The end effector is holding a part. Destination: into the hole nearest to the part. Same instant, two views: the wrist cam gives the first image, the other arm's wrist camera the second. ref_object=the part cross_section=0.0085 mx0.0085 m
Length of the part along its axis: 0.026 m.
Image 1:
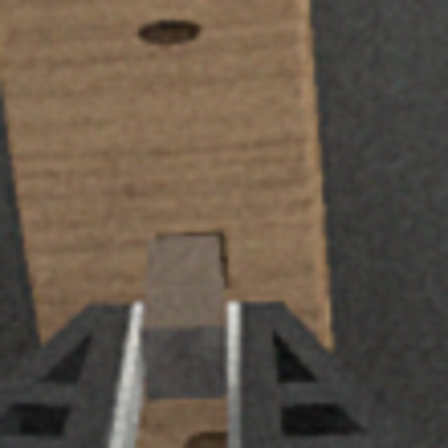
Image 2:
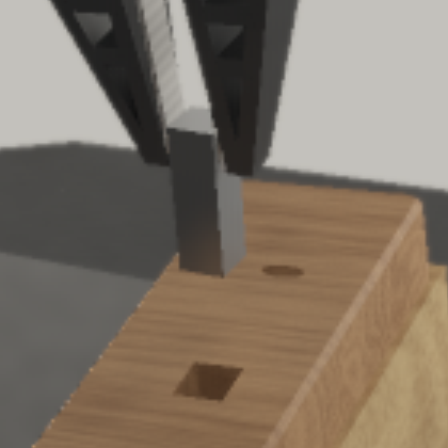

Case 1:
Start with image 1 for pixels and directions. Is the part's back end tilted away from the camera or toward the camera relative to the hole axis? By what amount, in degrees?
toward, 6 degrees
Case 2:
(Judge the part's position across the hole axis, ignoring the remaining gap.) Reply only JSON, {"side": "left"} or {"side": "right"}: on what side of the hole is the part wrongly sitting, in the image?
{"side": "left"}
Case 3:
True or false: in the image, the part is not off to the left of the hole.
False
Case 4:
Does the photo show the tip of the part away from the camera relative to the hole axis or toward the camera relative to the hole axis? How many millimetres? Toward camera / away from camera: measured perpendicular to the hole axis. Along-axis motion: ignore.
toward, 9.0 mm
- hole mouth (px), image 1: (193, 262)
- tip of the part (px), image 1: (184, 268)
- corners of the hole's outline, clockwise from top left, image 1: (155, 234), (224, 230), (230, 288), (162, 292)
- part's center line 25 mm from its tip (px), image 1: (186, 358)
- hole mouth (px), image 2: (208, 381)
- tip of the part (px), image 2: (213, 262)
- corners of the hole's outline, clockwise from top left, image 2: (194, 361), (243, 368), (222, 401), (172, 394)
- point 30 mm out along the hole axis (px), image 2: (178, 235)
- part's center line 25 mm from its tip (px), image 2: (202, 127)
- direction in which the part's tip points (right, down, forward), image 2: [0.06, 0.79, 0.62]
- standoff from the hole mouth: 18.8 mm
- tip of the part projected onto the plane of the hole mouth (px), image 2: (230, 351)
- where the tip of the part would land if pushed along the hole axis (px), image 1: (189, 206)
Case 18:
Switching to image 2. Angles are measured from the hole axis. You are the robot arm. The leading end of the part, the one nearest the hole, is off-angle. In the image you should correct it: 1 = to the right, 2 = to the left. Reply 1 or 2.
1
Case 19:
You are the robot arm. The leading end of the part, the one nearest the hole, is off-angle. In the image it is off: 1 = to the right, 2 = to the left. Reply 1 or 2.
2
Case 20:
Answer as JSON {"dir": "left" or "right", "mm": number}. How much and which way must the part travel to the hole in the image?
{"dir": "left", "mm": 4.9}
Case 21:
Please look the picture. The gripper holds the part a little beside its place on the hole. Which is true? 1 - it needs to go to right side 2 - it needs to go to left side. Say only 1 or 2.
2
